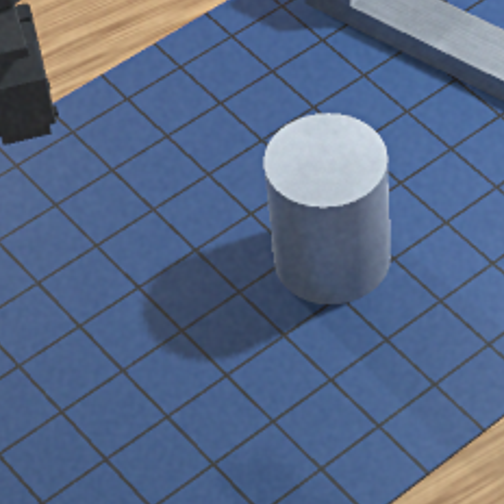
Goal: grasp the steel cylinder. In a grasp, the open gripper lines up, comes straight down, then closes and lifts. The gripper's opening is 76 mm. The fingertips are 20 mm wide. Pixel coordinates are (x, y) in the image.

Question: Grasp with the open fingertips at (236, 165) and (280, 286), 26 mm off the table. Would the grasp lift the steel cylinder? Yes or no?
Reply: No
